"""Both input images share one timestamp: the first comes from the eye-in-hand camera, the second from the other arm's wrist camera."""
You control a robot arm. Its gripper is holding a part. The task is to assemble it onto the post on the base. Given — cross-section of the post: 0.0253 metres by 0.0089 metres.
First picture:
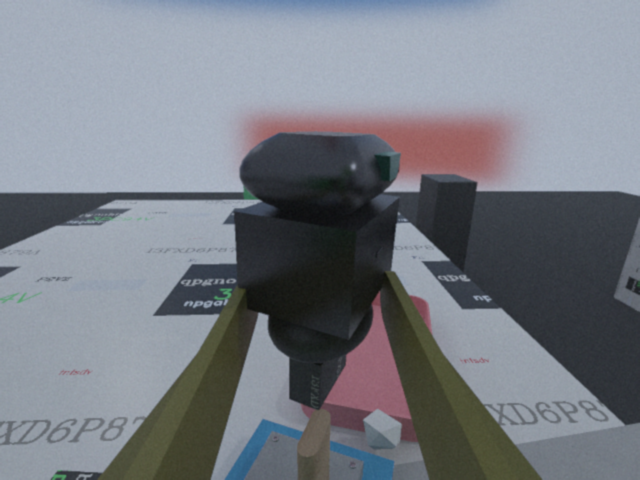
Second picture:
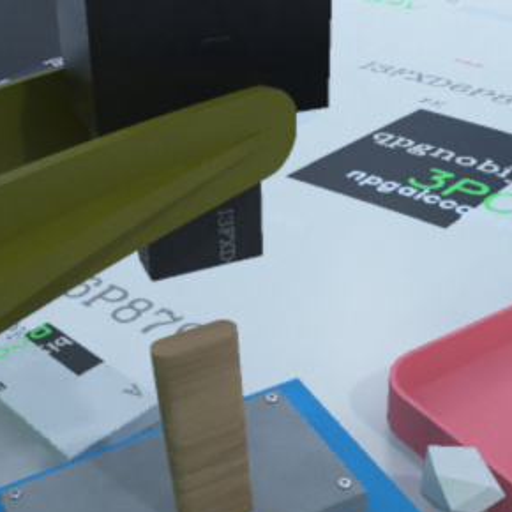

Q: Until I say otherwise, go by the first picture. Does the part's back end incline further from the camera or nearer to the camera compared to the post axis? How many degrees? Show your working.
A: If it were straight, the part would be seen about 48° from end-on
It's seen about 48° from end-on
Its back end leans 48 - 48 = 0°
Final answer: 0 degrees
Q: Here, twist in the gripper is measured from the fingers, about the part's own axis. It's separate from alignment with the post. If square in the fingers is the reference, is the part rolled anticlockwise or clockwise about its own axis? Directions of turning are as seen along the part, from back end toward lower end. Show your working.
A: Across its lower end, its midline runs from (305, 375) to (334, 385)
Square in the fingers, that would run from (303, 380) to (335, 381)
So it's rolled about 25° clockwise
Final answer: clockwise
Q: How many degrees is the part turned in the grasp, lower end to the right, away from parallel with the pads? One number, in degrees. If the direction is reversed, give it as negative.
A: -2
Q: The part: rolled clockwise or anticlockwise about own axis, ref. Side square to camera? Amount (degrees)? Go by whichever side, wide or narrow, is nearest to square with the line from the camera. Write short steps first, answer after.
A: Across its lower end, its midline runs from (305, 375) to (334, 385)
Square to the camera, that would run from (303, 379) to (335, 381)
So it's rolled about 23° clockwise
Final answer: 23 degrees clockwise
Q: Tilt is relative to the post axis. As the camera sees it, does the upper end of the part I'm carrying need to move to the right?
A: No
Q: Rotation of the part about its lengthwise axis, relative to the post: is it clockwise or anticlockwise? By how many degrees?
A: 5 degrees clockwise
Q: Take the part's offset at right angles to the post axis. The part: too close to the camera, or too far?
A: Too far
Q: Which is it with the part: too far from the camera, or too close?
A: Too far from the camera, 3.5 mm.
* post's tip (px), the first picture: (314, 431)
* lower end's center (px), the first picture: (319, 380)
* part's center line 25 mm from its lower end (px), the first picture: (321, 330)
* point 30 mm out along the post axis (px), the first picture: (314, 375)
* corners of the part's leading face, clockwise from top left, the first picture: (319, 355), (346, 364), (318, 411), (287, 399)
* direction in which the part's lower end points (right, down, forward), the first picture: [-0.04, 0.94, 0.33]
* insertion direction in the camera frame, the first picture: [-0.01, 0.94, 0.33]
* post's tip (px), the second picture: (193, 337)
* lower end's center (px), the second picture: (200, 256)
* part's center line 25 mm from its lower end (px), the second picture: (194, 168)
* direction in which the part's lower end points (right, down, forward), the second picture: [-0.05, 0.73, 0.68]
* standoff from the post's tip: 24.2 mm
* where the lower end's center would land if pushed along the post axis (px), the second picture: (208, 334)
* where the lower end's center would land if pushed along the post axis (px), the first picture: (318, 424)
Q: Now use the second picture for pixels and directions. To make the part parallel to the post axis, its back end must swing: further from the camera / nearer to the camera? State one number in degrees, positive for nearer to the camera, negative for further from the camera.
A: -1
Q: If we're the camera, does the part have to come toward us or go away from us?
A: toward us
